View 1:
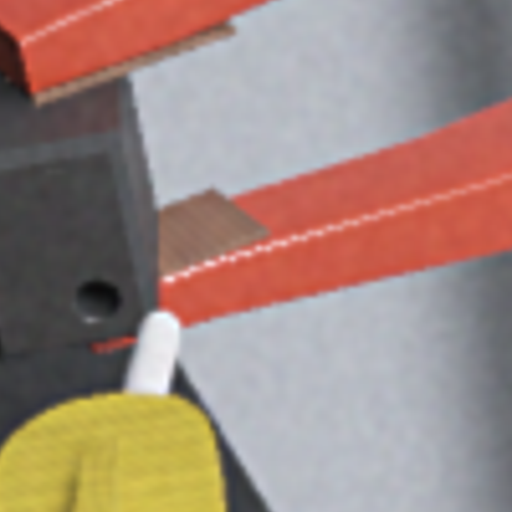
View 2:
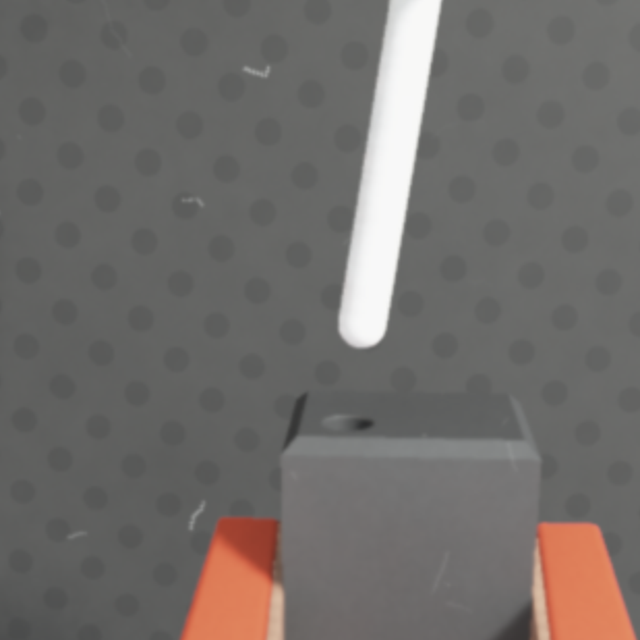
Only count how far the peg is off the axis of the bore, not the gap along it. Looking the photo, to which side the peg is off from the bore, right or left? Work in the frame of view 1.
Right
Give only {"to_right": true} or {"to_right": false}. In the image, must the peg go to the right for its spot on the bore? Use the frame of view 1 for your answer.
{"to_right": false}
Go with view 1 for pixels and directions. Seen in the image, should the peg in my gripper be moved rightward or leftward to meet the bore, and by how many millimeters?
Leftward, 8 mm
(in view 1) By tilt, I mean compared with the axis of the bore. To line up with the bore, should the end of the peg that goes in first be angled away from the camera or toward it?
toward
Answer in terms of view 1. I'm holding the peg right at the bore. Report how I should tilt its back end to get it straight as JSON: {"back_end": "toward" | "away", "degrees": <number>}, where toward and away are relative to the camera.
{"back_end": "away", "degrees": 7}
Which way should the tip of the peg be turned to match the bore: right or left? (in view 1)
Left
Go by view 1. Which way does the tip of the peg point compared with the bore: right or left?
Right
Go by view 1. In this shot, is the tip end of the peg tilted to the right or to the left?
It's tilted to the right.
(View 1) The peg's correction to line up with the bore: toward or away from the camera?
Away
